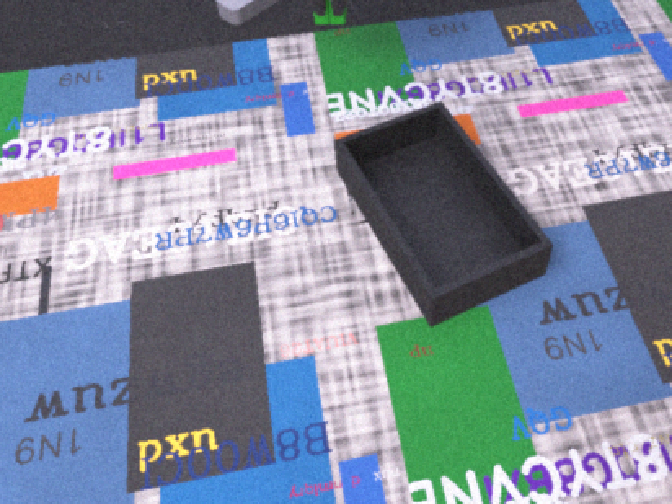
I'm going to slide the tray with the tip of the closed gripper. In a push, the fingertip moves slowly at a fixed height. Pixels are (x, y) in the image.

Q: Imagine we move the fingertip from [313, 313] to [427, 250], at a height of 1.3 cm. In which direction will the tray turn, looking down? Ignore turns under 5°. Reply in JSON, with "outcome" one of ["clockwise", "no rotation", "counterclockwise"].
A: {"outcome": "counterclockwise"}
